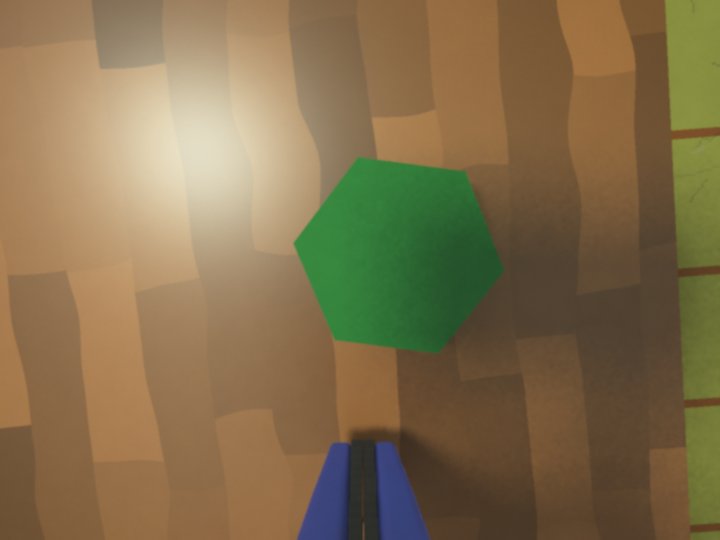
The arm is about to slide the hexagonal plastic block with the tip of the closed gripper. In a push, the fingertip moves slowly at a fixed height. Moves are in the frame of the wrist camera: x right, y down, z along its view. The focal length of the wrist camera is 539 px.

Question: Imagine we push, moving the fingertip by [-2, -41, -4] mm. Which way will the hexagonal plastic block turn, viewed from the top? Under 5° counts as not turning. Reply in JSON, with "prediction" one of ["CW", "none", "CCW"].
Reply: {"prediction": "CW"}

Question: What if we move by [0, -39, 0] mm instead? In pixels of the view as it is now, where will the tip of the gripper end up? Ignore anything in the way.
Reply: [362, 289]

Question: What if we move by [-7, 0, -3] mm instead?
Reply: [327, 482]

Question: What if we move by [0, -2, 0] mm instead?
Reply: [363, 466]

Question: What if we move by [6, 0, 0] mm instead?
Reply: [393, 477]
